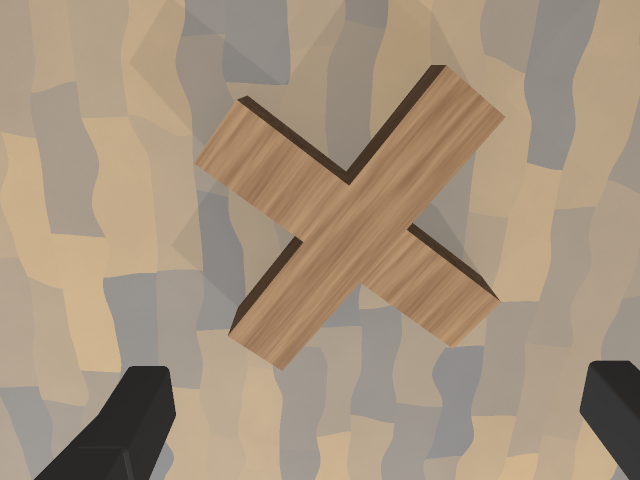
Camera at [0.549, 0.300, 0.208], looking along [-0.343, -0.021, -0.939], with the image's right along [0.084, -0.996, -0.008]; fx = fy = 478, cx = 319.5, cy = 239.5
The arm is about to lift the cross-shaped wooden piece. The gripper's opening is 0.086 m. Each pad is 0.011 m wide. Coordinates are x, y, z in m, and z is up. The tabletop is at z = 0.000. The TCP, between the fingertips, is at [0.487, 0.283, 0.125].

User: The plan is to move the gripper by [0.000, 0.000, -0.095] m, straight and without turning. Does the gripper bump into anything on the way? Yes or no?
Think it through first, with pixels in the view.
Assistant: Path of the gripper's tip: [376, 389] to [352, 237]
Height above the table: 0.125 m to 0.029 m
Nothing is in the way.
Answer: No
